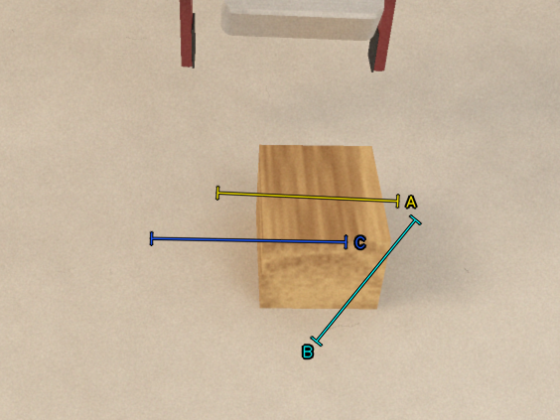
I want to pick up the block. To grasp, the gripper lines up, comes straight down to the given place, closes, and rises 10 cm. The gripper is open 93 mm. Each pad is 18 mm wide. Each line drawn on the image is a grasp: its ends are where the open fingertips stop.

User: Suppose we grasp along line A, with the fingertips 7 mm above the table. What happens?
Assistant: It's held firmly, and lifts cleanly.
